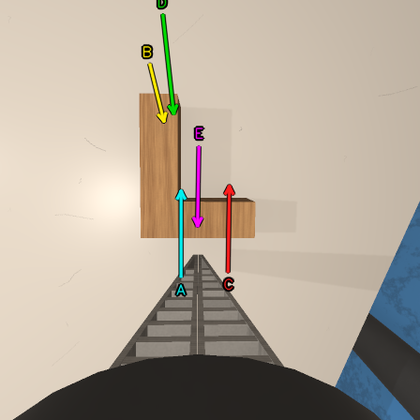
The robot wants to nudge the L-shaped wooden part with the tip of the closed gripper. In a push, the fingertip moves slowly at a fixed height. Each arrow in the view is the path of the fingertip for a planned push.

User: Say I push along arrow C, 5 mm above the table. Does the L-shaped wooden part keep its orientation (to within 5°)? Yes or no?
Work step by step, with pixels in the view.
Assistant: The push goes from (228, 271) to (229, 186).
In the view, it goes mostly up.
The center of mass is at (181, 185).
The push's line passes right of the center of mass.
Pushing up, right of the center of mass, turns it counterclockwise.
Answer: No
